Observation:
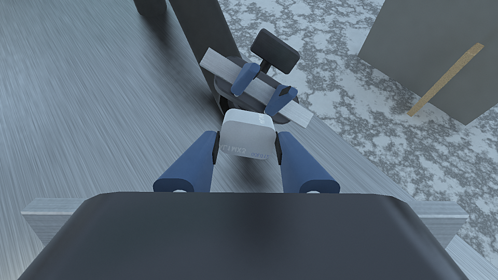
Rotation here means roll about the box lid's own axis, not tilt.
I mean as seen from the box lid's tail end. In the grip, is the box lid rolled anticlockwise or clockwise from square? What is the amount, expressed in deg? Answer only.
10.3° clockwise
